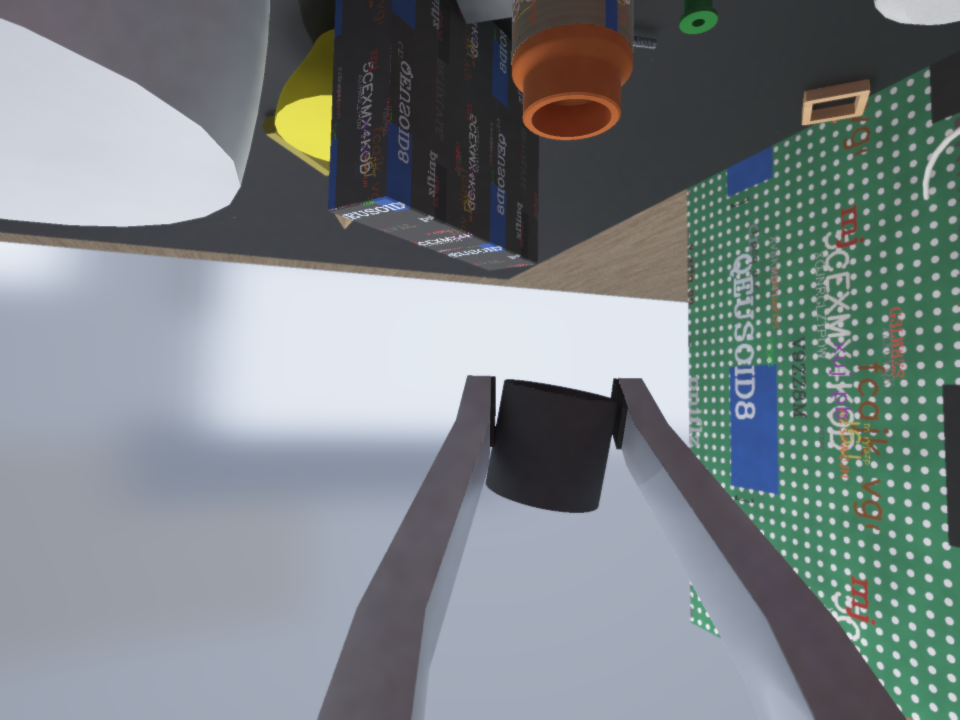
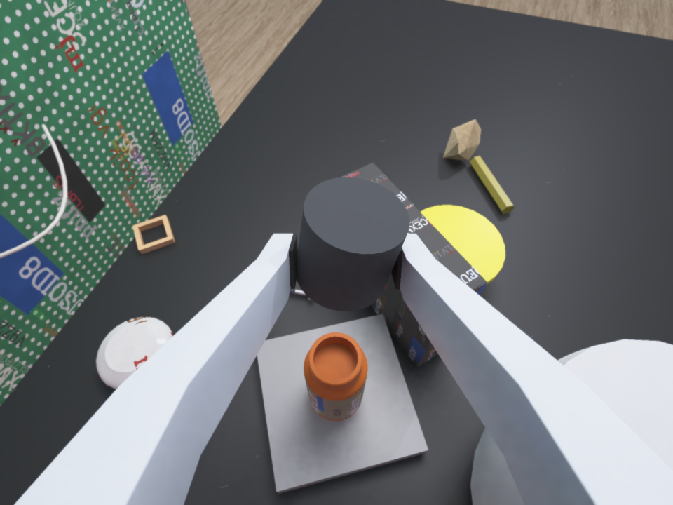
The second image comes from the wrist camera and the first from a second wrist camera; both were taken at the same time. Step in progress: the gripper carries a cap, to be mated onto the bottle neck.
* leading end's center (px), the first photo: [560, 389]
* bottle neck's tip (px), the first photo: [571, 119]
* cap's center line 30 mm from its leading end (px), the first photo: [542, 490]
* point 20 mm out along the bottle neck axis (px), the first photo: [570, 185]
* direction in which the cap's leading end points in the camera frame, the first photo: [0.17, -0.98, -0.05]
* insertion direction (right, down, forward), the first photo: [0.02, -1.00, 0.07]
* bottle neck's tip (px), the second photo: [335, 357]
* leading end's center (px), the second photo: [340, 272]
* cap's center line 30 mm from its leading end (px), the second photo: [356, 214]
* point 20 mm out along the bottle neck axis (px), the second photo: [335, 343]
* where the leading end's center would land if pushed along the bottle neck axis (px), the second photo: [339, 350]
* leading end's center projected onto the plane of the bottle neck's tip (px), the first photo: [562, 125]
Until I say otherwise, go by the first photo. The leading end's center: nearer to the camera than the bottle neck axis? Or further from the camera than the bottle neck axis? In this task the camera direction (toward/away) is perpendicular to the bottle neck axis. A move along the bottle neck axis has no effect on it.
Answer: further
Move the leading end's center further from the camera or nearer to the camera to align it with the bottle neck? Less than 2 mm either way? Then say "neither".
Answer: nearer
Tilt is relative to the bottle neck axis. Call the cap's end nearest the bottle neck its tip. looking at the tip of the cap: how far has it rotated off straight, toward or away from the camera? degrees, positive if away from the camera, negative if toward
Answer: -6°
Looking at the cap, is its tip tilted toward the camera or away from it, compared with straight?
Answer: toward
